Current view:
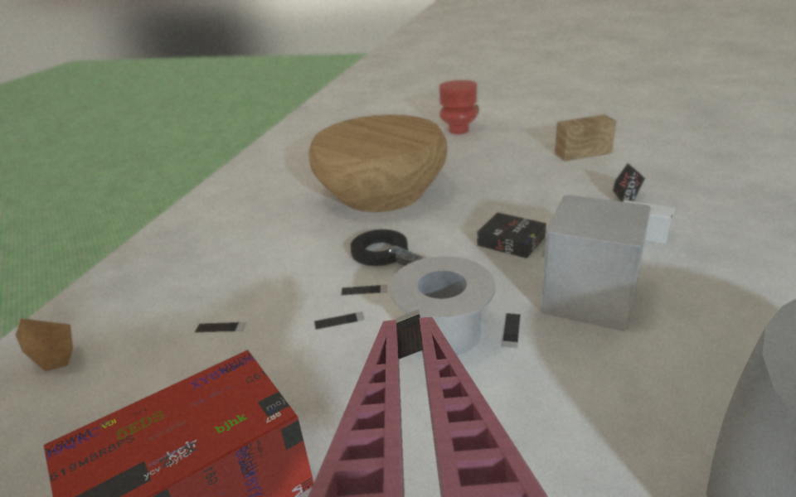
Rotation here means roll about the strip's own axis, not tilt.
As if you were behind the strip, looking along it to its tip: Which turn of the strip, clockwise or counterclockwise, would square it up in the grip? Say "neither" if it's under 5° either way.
Clockwise

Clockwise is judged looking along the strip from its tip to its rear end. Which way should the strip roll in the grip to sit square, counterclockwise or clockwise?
Counterclockwise

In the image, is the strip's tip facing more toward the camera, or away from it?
Away

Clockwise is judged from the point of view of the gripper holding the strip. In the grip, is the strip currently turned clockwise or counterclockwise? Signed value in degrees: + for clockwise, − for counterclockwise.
-18.1
